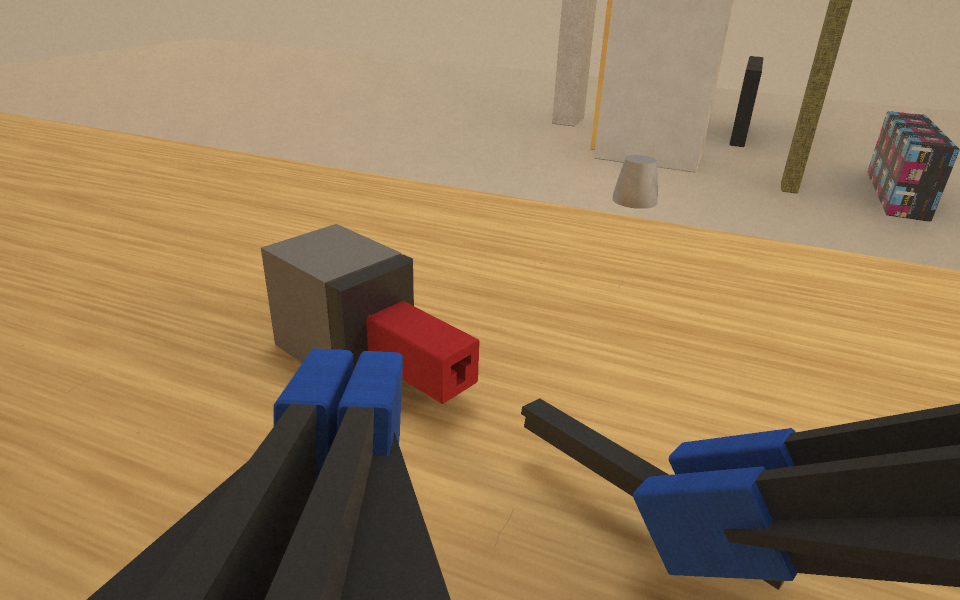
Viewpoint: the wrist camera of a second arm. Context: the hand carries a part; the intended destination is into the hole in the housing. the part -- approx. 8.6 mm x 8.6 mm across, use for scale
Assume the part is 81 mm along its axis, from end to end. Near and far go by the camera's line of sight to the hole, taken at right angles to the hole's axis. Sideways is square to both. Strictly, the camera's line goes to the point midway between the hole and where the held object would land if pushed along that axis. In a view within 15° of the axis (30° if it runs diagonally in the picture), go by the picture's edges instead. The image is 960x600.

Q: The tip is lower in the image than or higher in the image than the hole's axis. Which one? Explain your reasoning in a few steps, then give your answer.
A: Tip at (529, 413), hole at (461, 371)
Gap along the axis ≈ 29.7 mm
Pushed straight in, it lands at (460, 375)
Its miss has a component of 3.1 px down in the image
Scale that way ≈ 2.95 px/mm
Offset = 3.1 / 2.95 = 1.1 mm
Final answer: lower

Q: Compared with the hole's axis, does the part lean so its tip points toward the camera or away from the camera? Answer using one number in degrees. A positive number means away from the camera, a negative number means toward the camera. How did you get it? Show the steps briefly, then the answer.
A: Tip at (529, 413)
30 mm back along its center line: (608, 462)
If it were straight, that would be at (611, 460)
The difference has a component of 1.4 px toward the camera
At about 1.17 px/mm, that's 1.4 / 1.17 = 1.2 mm
Its tail end leans asin(1.2 / 30) = 2° that way, so its tip points away from the camera
Final answer: +2

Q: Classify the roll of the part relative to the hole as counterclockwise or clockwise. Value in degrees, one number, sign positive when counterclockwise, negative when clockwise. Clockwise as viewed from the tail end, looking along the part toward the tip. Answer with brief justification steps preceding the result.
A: Across its tip, its midline runs from (526, 425) to (531, 402)
Matched to the hole, that would run from (528, 424) to (529, 403)
So it's rolled about 8° clockwise
Final answer: -8

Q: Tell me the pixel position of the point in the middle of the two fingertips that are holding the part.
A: (676, 505)

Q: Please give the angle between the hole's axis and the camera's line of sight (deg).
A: 56°

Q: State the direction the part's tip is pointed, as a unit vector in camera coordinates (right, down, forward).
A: [-0.71, -0.36, 0.61]
